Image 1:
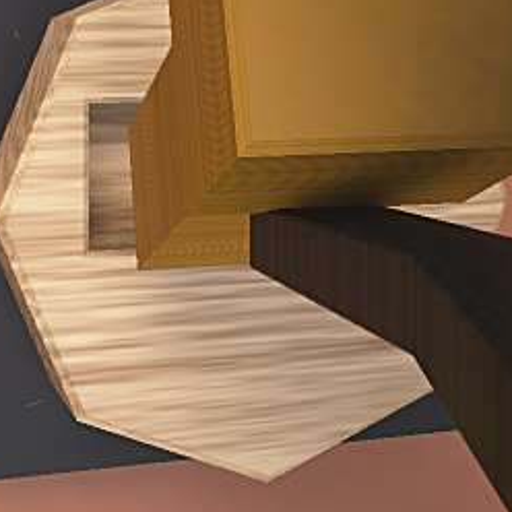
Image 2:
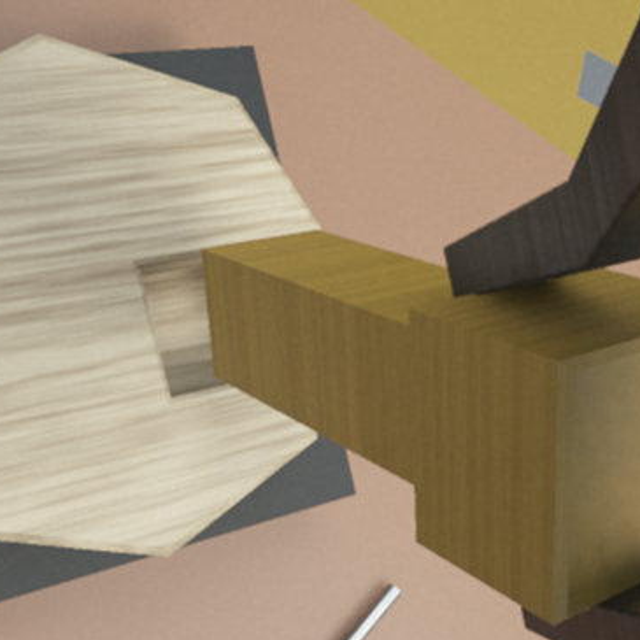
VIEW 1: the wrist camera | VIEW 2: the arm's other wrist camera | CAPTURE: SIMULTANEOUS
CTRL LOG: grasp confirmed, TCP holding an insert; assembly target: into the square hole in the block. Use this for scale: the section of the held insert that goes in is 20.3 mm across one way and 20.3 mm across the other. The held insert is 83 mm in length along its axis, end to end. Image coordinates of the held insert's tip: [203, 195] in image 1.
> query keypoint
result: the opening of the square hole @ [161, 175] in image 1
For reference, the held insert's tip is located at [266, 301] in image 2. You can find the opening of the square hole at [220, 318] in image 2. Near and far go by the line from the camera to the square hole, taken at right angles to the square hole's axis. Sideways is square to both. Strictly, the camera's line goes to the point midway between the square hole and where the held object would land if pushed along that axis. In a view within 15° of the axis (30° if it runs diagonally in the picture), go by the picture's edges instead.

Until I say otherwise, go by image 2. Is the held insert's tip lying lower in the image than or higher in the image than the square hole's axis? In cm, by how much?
0.03 cm higher
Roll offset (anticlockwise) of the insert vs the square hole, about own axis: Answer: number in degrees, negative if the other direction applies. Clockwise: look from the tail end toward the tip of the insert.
0.0
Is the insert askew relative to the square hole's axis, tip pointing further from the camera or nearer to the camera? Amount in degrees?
2.8° nearer
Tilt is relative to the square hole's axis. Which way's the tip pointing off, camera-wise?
Toward the camera.
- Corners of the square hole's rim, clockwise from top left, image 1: [89, 103], [231, 100], [231, 244], [89, 252]
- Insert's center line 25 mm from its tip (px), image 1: [241, 151]
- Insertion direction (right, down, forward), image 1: [-0.31, 0.00, 0.95]
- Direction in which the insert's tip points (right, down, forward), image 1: [-0.21, 0.34, 0.92]
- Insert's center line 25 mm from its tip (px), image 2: [353, 338]
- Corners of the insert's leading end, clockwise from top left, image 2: [200, 248], [317, 229], [324, 349], [213, 376]
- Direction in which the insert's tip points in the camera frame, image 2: [-0.63, -0.28, 0.72]
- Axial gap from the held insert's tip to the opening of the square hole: 2.26 cm
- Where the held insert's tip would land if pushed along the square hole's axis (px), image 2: [219, 317]
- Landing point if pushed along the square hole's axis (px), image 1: [162, 177]
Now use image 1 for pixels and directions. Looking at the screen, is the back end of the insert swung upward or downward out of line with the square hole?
upward
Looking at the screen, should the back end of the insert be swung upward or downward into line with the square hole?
downward
